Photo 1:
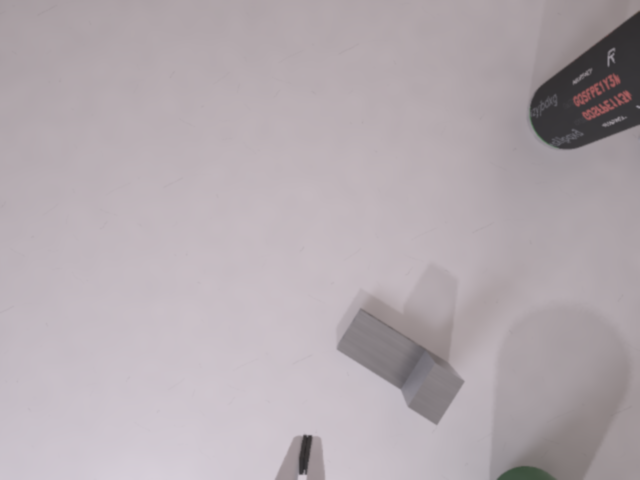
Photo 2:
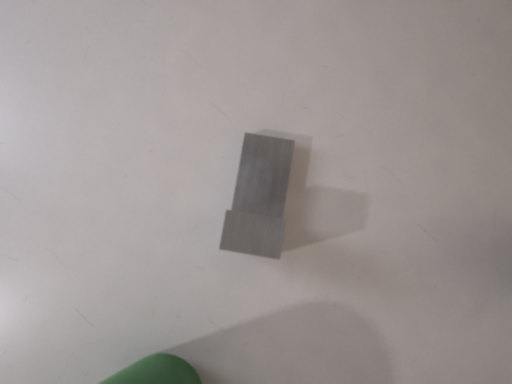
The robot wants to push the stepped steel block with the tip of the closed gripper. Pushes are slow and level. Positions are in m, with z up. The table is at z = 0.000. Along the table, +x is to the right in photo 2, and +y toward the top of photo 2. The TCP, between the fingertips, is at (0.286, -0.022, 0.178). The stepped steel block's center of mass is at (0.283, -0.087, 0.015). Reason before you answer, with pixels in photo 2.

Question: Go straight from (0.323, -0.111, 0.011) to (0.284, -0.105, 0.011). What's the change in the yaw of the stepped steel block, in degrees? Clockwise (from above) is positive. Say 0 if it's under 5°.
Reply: Center of mass: (257, 211)
Path: (320, 249) to (257, 238)
Looking along the push, its line passes 0.017 m left of the center of mass.
Pushing on the left turns it clockwise.
Answer: 23
